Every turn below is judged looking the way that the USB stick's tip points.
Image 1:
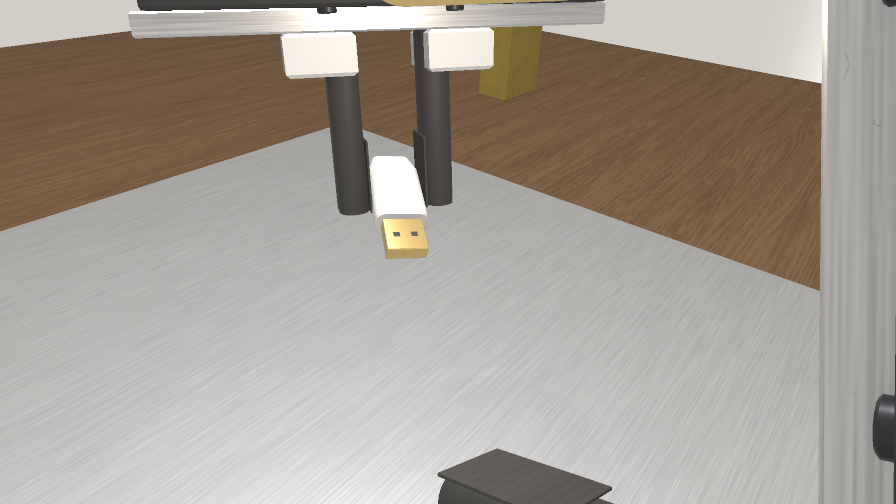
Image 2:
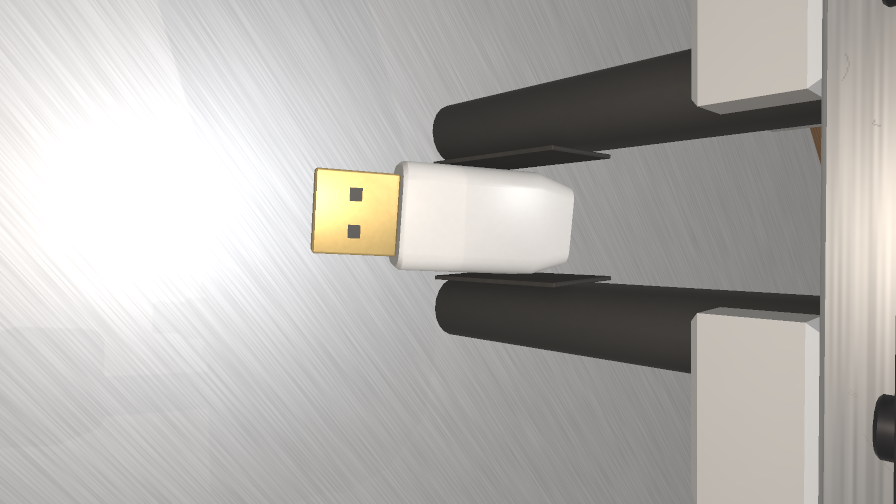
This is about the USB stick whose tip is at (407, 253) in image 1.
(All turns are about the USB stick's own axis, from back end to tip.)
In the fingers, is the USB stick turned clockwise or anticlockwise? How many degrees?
Anticlockwise, 5°
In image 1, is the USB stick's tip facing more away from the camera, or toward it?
Toward
